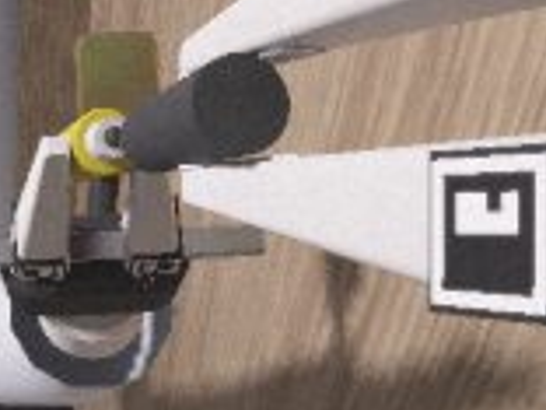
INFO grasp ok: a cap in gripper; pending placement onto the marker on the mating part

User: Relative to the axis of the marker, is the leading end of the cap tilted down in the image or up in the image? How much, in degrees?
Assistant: 0°
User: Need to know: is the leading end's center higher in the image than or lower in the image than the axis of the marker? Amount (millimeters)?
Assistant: lower, 2.2 mm
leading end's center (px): (155, 137)
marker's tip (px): (120, 134)
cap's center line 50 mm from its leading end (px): (228, 108)
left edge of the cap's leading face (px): (119, 136)
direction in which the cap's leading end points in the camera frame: [-0.22, 0.00, 0.98]
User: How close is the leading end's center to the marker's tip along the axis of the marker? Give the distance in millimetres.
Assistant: Unclear when looking along the axis: roughly 14 to 34 mm. A side view would help.
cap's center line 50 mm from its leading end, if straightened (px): (228, 108)
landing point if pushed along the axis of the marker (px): (138, 144)
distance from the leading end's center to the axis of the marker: 4.9 mm
